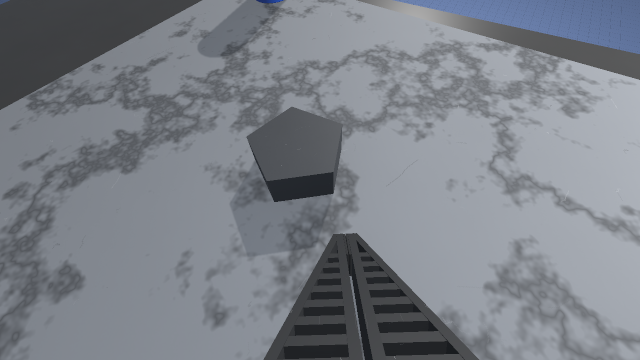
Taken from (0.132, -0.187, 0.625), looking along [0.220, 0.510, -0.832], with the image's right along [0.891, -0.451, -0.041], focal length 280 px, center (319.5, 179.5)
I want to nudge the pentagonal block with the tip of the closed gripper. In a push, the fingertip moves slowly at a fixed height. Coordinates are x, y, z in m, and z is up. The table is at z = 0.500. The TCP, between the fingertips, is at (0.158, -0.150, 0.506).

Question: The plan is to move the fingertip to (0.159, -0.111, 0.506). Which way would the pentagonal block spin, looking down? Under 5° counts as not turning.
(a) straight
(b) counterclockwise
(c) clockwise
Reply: a

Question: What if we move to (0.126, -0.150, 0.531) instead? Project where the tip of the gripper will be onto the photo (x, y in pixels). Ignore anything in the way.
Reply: (267, 259)

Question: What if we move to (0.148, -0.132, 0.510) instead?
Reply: (307, 218)
